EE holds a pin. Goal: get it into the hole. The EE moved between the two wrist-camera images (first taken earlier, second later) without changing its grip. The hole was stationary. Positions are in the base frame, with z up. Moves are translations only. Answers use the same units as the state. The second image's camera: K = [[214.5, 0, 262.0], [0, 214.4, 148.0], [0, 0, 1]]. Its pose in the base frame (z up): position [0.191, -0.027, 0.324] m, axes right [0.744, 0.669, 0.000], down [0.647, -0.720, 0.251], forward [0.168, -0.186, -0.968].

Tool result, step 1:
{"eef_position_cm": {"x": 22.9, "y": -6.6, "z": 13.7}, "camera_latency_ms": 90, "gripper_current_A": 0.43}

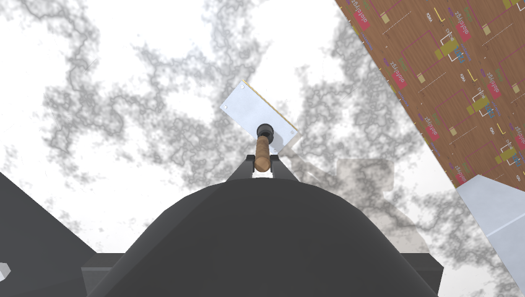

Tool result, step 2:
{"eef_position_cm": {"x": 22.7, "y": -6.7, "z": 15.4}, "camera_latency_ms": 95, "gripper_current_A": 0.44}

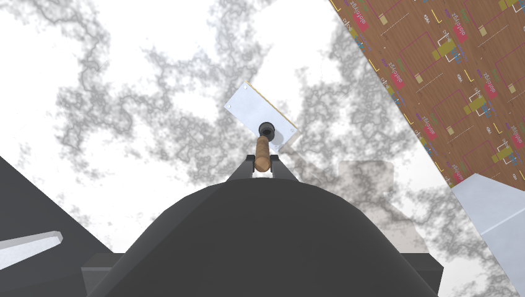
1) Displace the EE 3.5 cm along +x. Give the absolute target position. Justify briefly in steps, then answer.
Now at {"x": 22.7, "y": -6.7, "z": 15.4}
Move by {"x": 3.5, "y": 0.0, "z": 0.0}
x: 22.7 + 3.5 = 26.2
y: -6.7 + 0.0 = -6.7
z: 15.4 + 0.0 = 15.4
Final answer: {"x": 26.2, "y": -6.7, "z": 15.4}

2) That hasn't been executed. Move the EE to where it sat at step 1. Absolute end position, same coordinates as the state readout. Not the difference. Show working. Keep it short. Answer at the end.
Now at {"x": 22.7, "y": -6.7, "z": 15.4}
Move by {"x": 0.2, "y": 0.1, "z": -1.7}
x: 22.7 + 0.2 = 22.9
y: -6.7 + 0.1 = -6.6
z: 15.4 - 1.7 = 13.7
Final answer: {"x": 22.9, "y": -6.6, "z": 13.7}
